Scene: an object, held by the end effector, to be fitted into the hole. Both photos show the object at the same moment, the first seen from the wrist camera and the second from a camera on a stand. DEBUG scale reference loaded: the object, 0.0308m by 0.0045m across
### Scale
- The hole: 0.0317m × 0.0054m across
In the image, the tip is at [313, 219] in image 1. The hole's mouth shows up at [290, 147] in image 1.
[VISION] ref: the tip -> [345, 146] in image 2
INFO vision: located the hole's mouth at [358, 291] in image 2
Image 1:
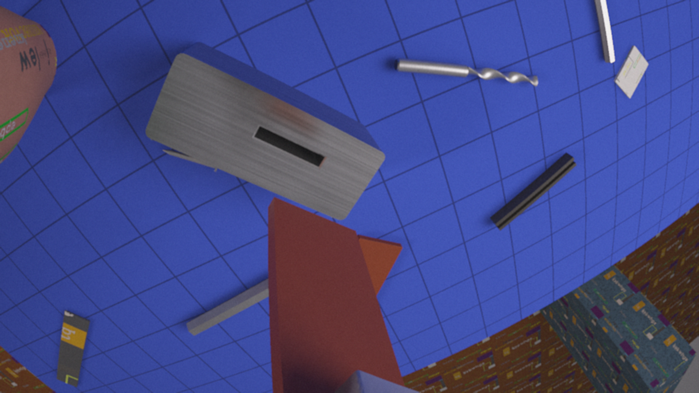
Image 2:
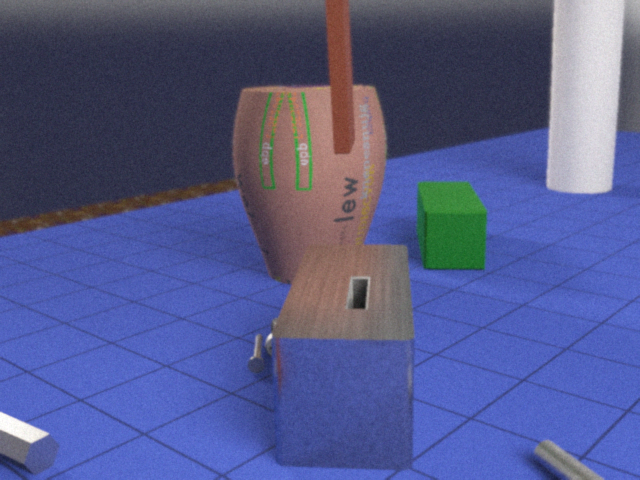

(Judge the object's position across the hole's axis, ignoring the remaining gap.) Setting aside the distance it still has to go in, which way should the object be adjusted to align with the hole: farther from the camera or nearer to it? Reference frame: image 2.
Farther
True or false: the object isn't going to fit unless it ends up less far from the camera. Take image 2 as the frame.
False
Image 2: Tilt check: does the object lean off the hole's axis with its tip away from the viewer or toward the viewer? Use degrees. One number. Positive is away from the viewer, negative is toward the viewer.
0
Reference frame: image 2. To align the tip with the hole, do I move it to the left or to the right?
right
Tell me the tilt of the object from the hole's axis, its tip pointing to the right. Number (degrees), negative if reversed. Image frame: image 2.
2
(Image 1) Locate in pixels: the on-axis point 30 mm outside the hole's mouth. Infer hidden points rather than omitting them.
[294, 178]
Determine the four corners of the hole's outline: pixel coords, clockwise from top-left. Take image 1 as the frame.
[259, 126], [325, 157], [319, 167], [253, 137]
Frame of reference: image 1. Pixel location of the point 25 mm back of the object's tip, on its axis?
[322, 270]
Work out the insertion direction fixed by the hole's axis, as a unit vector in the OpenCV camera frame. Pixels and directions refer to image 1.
[-0.19, -0.48, 0.85]
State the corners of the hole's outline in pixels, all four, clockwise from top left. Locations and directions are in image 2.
[352, 277], [368, 277], [365, 308], [347, 308]
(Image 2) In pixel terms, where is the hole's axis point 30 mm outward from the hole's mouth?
[358, 199]
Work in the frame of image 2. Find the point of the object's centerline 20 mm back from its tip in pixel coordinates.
[341, 77]
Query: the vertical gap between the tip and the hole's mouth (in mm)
47.4
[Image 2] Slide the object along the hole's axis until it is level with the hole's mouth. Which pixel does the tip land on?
[346, 298]
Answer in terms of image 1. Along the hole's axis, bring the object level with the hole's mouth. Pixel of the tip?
[301, 160]
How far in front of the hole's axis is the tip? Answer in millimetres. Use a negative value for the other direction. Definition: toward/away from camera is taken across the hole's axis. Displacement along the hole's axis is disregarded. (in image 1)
-7.1
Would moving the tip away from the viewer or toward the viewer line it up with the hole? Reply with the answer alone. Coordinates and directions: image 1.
toward
